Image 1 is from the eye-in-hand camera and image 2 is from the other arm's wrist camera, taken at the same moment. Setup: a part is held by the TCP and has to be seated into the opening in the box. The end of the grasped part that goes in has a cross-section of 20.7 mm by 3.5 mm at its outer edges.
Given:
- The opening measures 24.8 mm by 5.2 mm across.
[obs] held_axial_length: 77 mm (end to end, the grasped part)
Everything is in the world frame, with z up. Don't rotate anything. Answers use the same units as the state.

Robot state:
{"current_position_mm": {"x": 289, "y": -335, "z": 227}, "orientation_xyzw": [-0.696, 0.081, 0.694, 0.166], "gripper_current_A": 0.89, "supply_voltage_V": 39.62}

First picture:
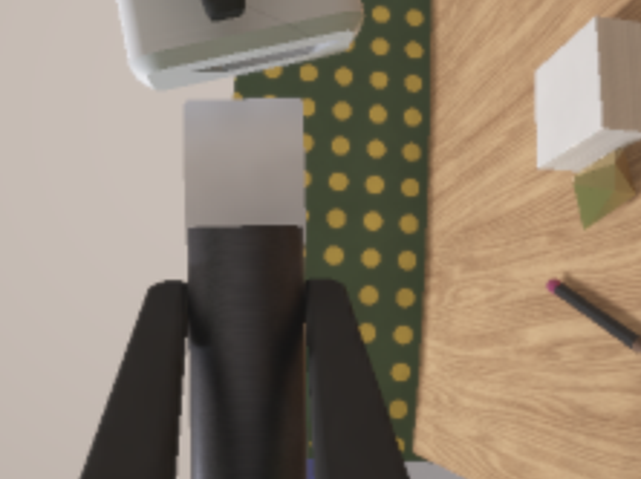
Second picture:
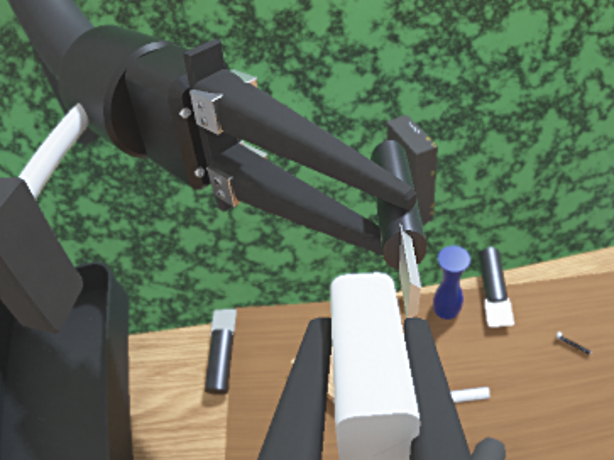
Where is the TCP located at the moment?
{"x": 289, "y": -335, "z": 227}
